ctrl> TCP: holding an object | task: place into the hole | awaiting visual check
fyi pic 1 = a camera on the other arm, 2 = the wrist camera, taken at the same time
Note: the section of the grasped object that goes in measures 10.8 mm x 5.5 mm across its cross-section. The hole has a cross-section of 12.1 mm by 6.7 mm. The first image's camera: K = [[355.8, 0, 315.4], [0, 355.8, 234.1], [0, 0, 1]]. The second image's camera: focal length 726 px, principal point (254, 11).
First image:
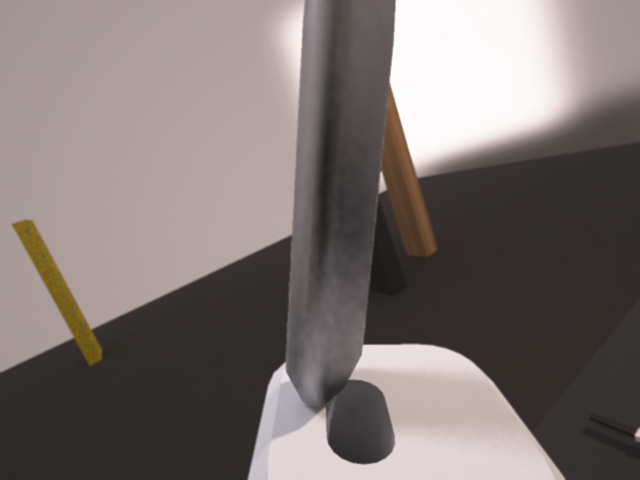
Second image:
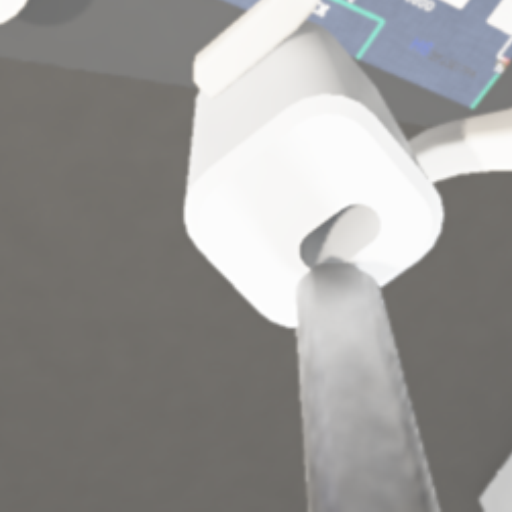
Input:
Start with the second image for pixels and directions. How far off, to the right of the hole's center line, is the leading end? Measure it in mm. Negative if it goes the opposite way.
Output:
-1.9
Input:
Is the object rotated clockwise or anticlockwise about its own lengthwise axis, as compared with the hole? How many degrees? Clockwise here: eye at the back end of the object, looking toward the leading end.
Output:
38° clockwise
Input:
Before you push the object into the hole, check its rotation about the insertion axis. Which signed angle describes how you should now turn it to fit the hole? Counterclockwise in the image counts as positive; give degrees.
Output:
+38°
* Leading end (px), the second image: (334, 274)
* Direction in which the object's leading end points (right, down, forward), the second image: [0.02, -0.19, 0.98]
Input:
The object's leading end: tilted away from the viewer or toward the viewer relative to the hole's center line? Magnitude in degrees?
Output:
4° away
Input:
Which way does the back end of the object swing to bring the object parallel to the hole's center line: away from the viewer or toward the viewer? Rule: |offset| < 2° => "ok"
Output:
Away
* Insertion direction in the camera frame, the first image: [0.02, 0.97, 0.23]
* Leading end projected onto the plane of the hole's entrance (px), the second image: (333, 272)
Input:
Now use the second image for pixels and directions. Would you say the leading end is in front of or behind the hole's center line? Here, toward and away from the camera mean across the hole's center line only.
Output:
Behind
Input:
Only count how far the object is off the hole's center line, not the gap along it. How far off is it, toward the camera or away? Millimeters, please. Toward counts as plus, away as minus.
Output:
-4.8 mm
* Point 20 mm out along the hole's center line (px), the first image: (358, 230)
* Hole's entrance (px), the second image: (340, 238)
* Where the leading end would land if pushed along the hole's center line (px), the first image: (323, 392)
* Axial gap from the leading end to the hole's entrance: 0.3 mm
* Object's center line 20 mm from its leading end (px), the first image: (336, 220)
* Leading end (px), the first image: (323, 389)
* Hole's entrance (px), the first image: (357, 415)
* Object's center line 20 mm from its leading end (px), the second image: (351, 377)
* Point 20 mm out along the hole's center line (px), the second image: (369, 343)
